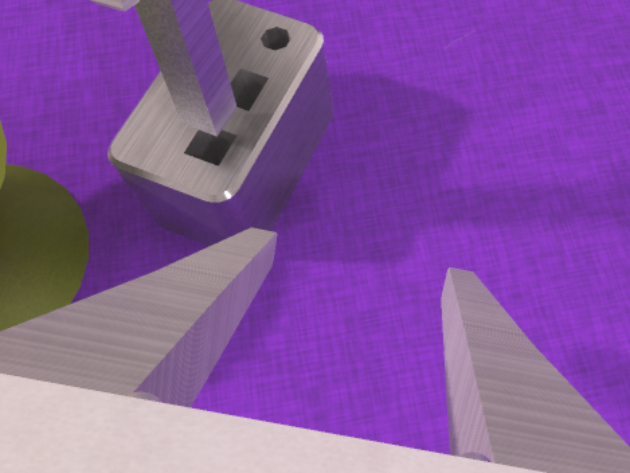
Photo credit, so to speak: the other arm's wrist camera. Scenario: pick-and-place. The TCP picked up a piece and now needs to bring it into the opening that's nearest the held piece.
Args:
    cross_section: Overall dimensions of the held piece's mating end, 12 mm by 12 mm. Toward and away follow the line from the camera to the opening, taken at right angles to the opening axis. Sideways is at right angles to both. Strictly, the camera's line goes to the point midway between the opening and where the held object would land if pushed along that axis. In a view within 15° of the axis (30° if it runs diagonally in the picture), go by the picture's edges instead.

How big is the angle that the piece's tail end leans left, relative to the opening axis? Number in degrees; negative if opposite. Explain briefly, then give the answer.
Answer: Leading end at (209, 115)
30 mm back along its center line: (184, 40)
If it were straight, that would be at (179, 46)
The difference has a component of 6.3 px right
At about 3.89 px/mm, that's 6.3 / 3.89 = 1.6 mm
Its tail end leans asin(1.6 / 30) = 3° that way, so its leading end points left
Answer: -3
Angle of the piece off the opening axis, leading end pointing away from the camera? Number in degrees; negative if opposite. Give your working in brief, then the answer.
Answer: If it were straight, the piece would be seen about 39° from end-on
It's seen about 42° from end-on
Its tail end leans 42 - 39 = 3° away from the camera, so its leading end points towards the camera
Answer: -3
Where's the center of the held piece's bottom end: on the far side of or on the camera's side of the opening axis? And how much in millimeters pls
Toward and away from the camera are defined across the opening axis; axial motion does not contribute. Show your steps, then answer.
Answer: Leading end at (209, 115), opening at (210, 144)
Gap along the axis ≈ 9.2 mm
Pushed straight in, it lands at (217, 133)
Its miss has a component of 7.9 px away from the camera
Scale that way ≈ 2.65 px/mm
Offset = 7.9 / 2.65 = 3.0 mm
Answer: 3.0 mm to the far side
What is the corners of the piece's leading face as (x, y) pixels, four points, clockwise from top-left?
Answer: (202, 95), (237, 108), (217, 136), (181, 123)
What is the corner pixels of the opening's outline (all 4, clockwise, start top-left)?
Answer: (202, 123), (237, 135), (218, 166), (183, 153)
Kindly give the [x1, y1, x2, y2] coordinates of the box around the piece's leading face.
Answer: [181, 95, 237, 136]
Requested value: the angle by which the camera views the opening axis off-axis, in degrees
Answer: 37
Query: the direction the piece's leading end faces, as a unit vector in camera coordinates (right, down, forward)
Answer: [-0.05, 0.46, 0.89]
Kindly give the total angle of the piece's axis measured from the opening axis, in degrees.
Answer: 4
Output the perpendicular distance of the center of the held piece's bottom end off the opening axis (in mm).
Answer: 4.5
